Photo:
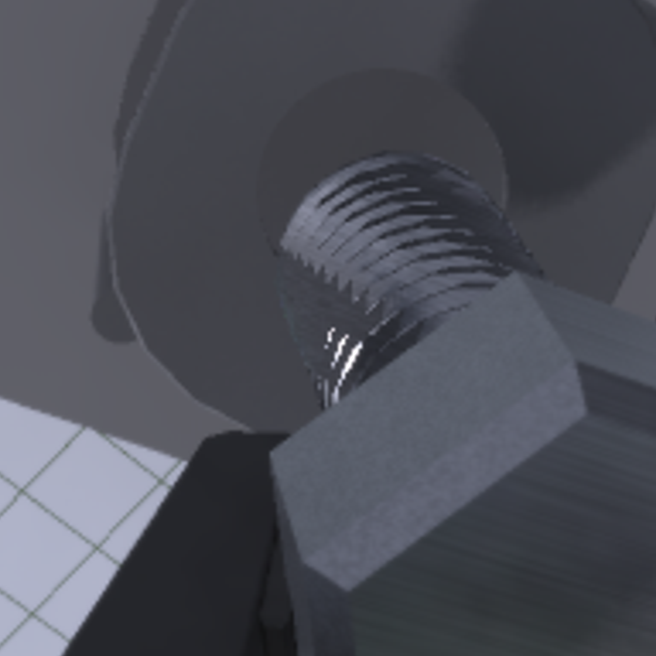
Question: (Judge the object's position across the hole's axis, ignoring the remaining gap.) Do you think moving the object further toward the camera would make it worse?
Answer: No

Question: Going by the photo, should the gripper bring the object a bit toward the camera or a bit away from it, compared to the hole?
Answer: A bit toward the camera, 3.6 mm.

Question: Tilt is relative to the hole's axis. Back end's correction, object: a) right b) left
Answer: b

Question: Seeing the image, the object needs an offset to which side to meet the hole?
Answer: The right

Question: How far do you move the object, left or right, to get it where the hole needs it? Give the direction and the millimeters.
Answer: 1.5 mm right

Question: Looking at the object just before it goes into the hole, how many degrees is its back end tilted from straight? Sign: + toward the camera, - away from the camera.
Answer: -7°

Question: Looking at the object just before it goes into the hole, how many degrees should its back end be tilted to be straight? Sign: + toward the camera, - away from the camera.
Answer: +7°
